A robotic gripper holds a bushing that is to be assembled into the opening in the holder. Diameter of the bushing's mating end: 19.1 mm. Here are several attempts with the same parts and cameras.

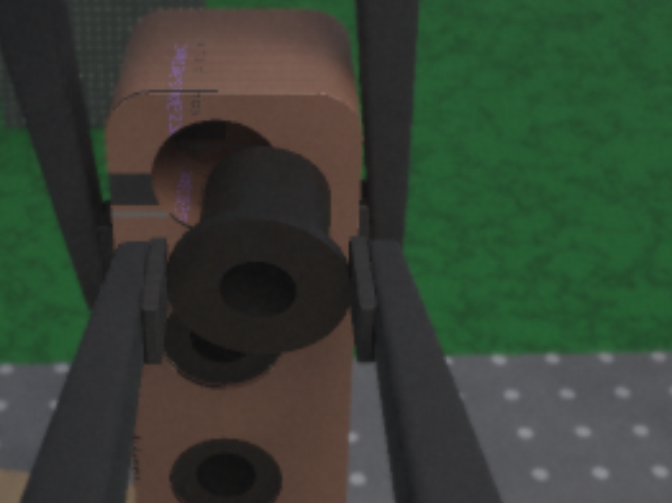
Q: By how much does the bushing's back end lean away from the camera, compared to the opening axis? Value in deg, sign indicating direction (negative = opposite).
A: 9
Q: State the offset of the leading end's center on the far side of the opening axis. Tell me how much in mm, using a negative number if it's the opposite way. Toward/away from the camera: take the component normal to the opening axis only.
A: 1.8
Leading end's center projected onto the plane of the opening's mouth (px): (267, 191)
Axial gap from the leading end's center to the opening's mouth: 1.7 mm

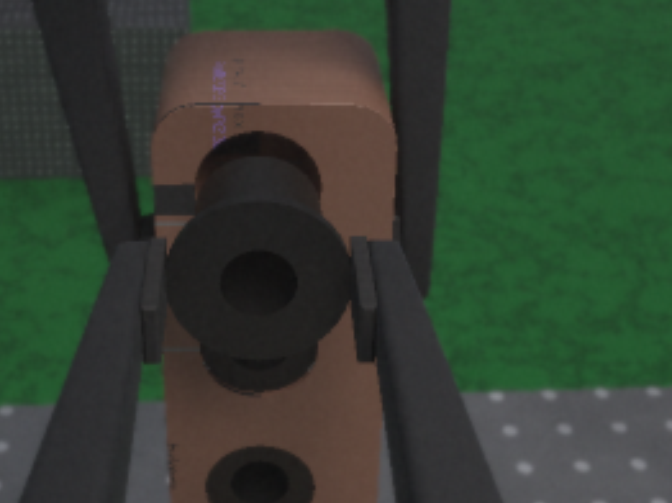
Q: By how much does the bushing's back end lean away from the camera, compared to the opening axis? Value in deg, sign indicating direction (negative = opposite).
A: 0
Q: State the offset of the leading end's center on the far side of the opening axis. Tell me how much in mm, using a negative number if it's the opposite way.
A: 0.0
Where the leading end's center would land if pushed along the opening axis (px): (257, 188)
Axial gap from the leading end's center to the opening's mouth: 7.6 mm

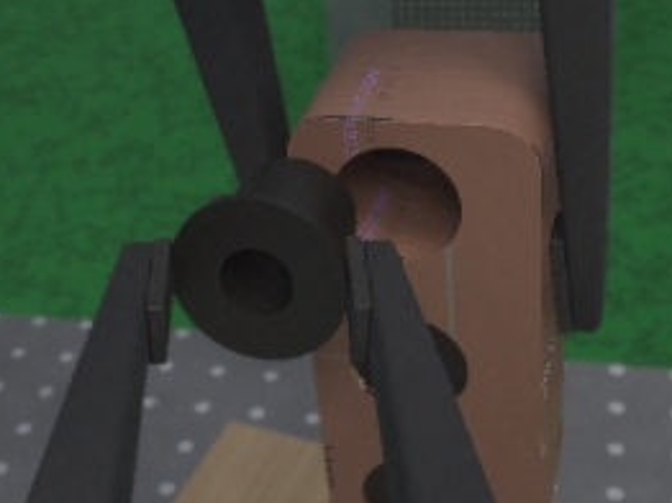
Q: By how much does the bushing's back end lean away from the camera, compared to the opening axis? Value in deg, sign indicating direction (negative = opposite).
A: -5
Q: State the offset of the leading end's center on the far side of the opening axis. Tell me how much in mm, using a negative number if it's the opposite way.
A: 6.3
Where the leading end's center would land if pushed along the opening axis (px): (304, 198)
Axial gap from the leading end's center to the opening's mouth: 4.5 mm

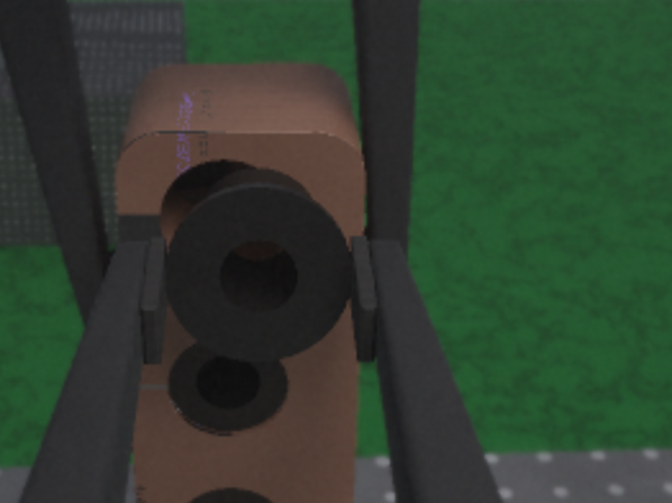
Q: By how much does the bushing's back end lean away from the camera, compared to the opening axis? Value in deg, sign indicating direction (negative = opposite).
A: -7
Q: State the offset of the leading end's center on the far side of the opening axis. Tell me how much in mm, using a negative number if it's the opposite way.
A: 0.1
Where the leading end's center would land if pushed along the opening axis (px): (257, 220)
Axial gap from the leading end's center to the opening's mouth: 2.4 mm

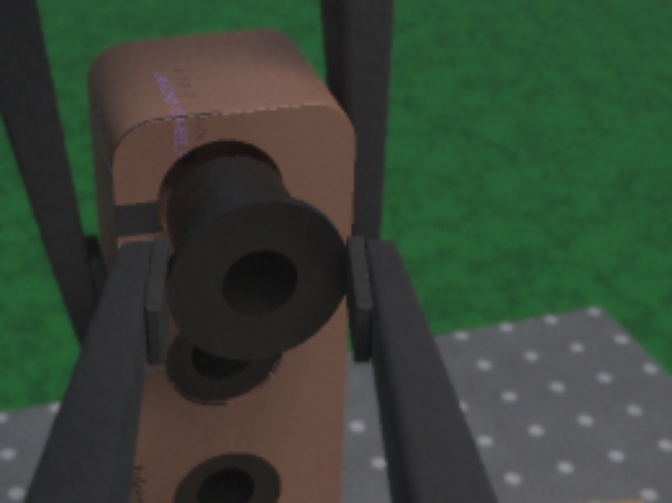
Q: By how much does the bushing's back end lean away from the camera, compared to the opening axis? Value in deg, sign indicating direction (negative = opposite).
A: 0
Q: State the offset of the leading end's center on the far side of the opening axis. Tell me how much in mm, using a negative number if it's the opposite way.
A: -0.2
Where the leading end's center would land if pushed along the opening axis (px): (221, 196)
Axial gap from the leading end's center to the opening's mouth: 4.9 mm
